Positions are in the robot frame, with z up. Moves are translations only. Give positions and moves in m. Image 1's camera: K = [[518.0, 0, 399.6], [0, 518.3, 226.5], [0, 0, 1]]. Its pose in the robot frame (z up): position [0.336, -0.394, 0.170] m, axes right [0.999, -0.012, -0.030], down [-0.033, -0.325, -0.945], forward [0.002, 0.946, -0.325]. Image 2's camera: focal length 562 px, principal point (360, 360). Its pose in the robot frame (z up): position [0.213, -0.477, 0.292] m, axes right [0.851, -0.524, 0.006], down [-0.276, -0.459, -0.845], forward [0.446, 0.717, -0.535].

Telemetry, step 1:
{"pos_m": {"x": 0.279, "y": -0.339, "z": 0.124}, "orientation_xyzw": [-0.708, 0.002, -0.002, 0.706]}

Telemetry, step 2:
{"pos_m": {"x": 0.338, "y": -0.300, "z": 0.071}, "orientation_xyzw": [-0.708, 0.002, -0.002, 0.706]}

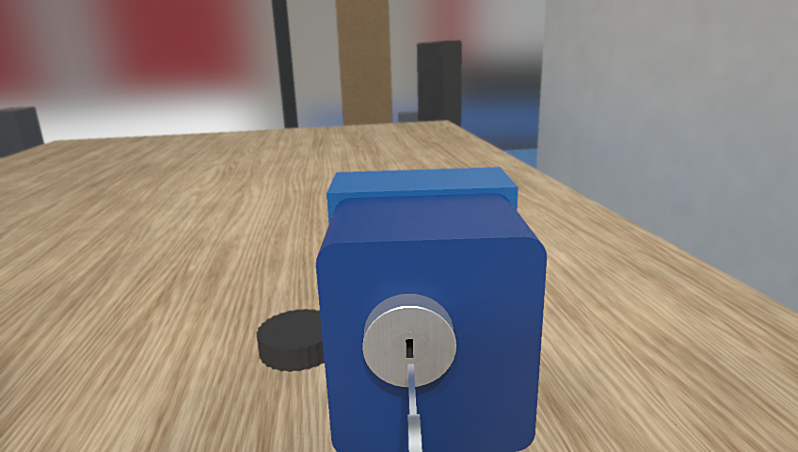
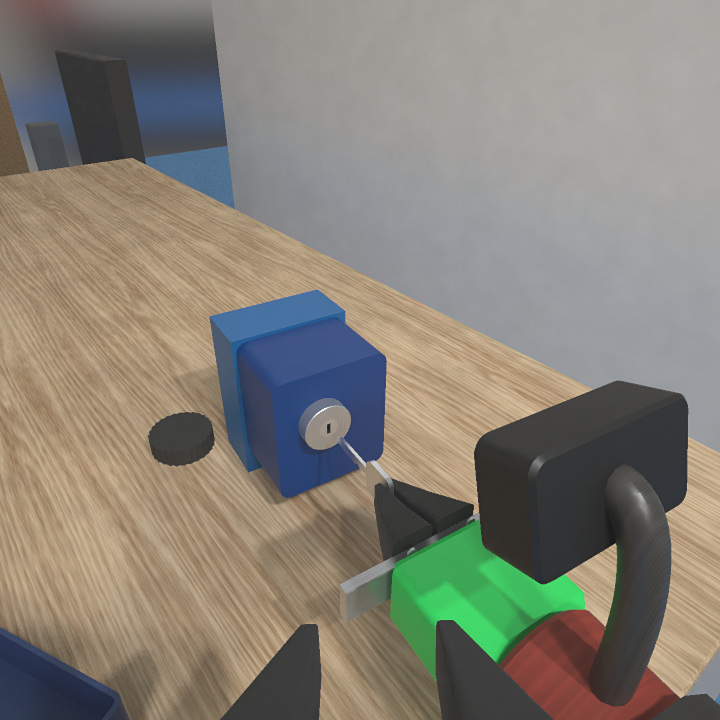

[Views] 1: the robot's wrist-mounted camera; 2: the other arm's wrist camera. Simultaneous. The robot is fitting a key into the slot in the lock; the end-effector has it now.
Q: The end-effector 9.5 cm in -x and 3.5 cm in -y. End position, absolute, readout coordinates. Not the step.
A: {"x": 0.243, "y": -0.335, "z": 0.071}
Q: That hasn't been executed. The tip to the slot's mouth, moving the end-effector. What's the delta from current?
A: {"x": 0.000, "y": 0.011, "z": 0.000}
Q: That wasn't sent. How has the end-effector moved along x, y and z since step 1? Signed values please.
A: {"x": 0.059, "y": 0.039, "z": -0.053}
